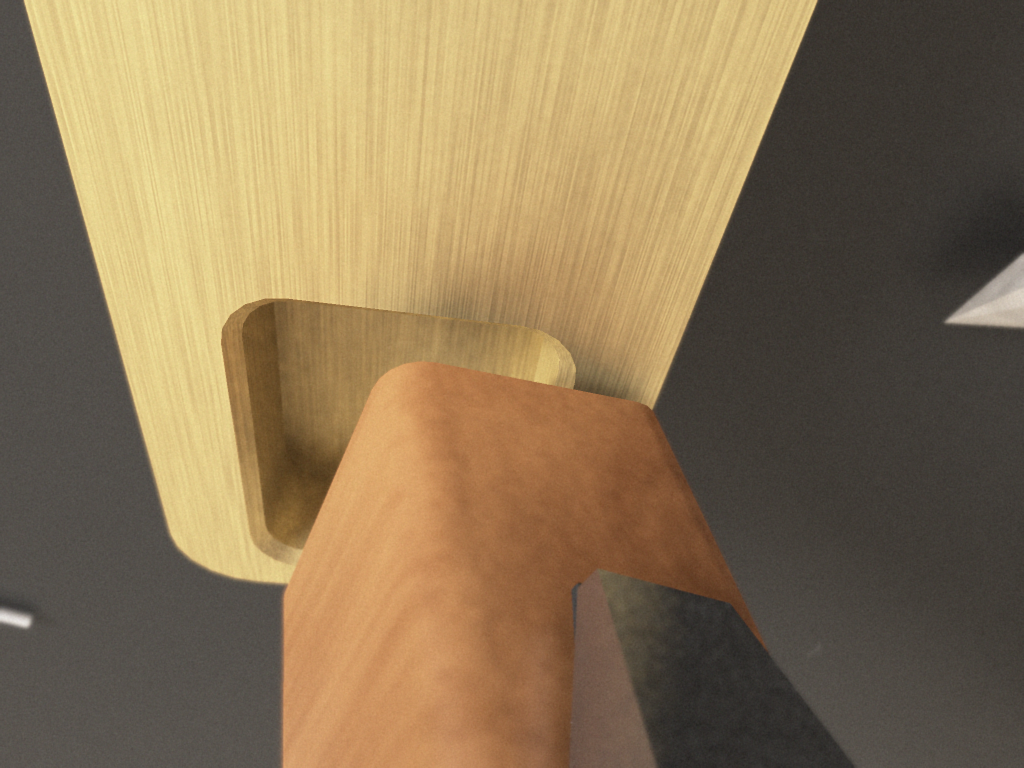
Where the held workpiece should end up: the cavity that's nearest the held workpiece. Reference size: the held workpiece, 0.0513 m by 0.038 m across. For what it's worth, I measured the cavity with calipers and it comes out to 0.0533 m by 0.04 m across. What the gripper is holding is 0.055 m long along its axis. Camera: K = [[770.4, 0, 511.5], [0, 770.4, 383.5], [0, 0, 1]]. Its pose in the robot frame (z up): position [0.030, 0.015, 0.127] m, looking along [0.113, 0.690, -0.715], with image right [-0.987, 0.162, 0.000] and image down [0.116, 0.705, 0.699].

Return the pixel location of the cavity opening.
(394, 466)

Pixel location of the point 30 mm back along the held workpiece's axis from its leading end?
(504, 729)

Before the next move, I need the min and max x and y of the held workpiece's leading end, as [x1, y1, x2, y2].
[283, 355, 659, 615]

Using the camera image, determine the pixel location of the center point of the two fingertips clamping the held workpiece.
(509, 717)

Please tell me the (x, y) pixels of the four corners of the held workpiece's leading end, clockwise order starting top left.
(392, 355), (659, 407), (505, 615), (283, 605)

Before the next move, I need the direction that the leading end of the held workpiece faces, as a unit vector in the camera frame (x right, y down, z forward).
[-0.21, -0.68, 0.70]

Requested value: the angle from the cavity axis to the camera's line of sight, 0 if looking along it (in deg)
51.0°

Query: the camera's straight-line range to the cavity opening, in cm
11.2 cm

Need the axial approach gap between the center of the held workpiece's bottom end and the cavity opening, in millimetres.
7.3 mm

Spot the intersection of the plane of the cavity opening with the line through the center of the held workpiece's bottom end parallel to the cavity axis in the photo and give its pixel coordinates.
(462, 470)

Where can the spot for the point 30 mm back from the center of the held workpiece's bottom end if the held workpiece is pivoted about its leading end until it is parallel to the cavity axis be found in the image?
(447, 736)

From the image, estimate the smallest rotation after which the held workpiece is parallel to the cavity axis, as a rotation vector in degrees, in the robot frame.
[2, 12, 0]

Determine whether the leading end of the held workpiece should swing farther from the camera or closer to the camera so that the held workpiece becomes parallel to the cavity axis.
closer

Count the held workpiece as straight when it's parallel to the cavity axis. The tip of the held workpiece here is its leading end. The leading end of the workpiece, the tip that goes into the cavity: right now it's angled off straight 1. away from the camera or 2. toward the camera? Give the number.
1

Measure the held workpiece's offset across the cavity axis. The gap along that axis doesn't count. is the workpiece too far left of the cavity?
no

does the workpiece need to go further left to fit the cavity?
yes

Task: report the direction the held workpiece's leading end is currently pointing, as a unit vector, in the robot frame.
[0.21, -0.03, -0.98]

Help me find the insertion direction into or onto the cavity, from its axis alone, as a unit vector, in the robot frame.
[0.00, 0.00, -1.00]

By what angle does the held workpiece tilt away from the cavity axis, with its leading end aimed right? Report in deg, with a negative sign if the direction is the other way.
-11.8

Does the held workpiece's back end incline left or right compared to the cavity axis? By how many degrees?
right, 11.8°

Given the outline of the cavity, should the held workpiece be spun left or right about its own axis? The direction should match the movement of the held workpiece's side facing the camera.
left

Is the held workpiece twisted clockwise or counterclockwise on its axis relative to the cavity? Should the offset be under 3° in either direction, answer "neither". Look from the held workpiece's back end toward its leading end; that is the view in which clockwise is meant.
clockwise

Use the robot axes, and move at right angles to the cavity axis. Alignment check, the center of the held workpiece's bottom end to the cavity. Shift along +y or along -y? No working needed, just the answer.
-y
